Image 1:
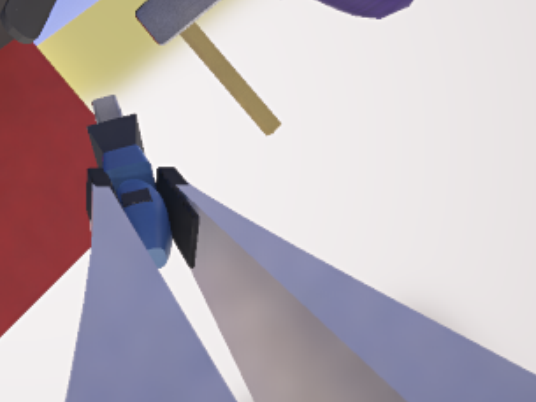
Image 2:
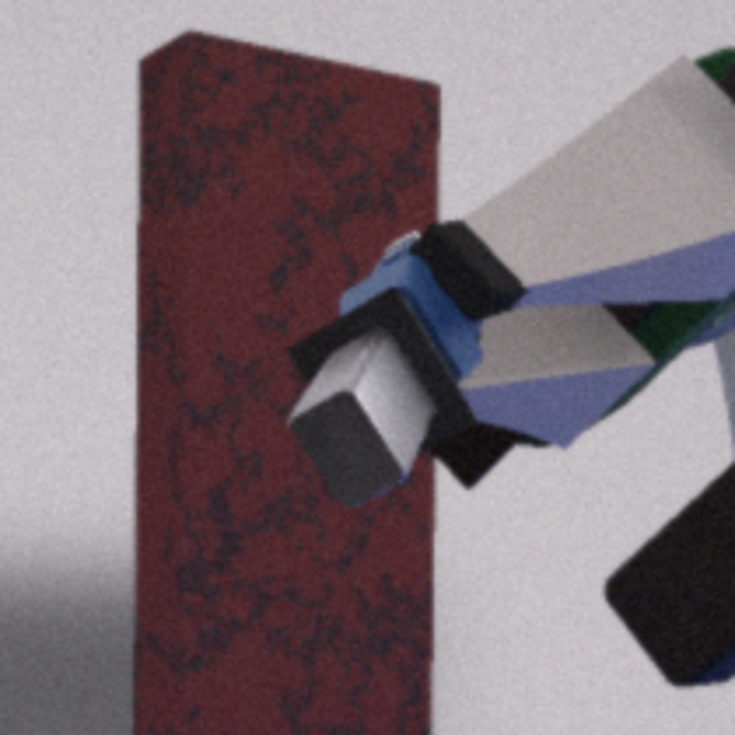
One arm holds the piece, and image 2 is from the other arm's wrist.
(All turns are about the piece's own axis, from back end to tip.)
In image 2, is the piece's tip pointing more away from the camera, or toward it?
Toward
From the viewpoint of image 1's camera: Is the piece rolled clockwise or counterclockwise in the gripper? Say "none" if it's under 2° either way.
Counterclockwise
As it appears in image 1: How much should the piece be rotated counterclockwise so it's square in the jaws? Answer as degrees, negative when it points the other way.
-17
